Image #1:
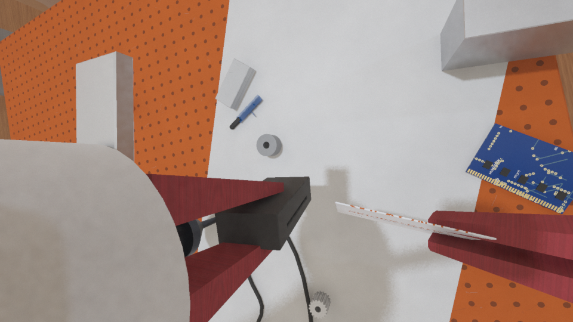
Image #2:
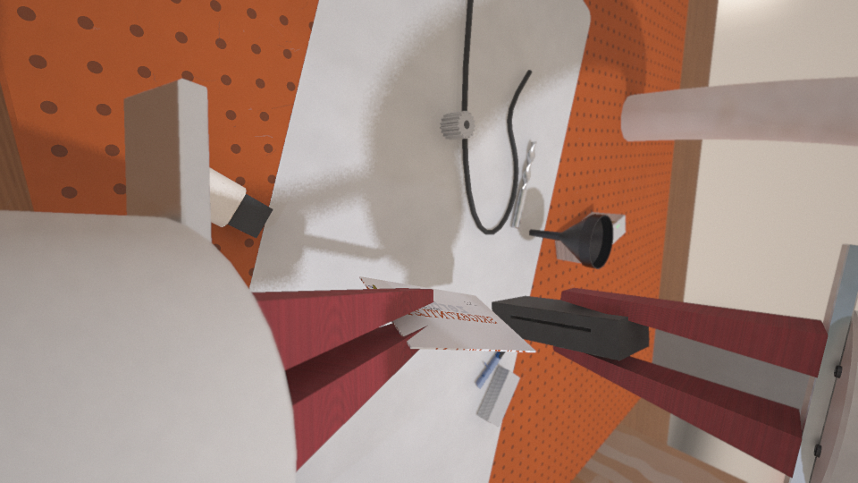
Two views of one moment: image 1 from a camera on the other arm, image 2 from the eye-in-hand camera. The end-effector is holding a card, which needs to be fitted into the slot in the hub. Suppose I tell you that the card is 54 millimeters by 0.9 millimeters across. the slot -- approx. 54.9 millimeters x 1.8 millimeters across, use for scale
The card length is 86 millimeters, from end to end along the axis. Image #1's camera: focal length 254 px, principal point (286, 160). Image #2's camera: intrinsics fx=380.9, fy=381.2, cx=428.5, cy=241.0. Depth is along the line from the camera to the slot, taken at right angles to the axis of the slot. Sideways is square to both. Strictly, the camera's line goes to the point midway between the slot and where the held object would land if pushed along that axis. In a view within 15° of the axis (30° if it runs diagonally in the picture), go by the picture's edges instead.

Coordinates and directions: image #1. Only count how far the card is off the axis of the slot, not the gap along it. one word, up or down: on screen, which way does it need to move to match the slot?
down

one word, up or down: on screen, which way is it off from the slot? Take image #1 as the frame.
up

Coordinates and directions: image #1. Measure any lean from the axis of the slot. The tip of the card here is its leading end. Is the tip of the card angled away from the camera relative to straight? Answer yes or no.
no

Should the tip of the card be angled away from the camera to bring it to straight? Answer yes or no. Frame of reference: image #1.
yes

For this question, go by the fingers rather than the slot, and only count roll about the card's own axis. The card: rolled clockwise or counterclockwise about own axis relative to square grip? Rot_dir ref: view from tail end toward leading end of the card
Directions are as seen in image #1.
clockwise

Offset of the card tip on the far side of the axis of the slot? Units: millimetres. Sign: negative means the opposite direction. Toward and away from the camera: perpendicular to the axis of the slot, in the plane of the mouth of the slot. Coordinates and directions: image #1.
13

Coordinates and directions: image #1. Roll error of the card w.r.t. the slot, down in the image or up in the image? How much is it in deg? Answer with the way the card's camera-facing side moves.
27.5 degrees up

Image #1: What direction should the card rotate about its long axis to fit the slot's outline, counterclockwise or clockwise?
counterclockwise

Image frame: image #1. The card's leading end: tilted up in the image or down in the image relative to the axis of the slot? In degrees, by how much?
12.3 degrees up
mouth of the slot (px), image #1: (298, 209)
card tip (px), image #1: (336, 207)
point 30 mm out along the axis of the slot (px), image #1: (341, 210)
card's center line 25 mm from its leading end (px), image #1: (372, 215)
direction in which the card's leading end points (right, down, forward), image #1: [-0.94, -0.18, 0.27]
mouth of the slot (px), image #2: (546, 323)
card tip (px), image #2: (502, 321)
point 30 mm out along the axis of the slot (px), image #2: (515, 331)
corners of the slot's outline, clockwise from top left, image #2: (510, 315), (589, 328), (589, 332), (510, 318)
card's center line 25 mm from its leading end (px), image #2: (474, 318)
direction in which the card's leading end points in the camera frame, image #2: [0.75, 0.20, 0.63]
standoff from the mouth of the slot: 25 mm
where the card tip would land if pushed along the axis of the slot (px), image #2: (528, 315)
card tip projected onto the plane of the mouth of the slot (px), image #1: (302, 206)
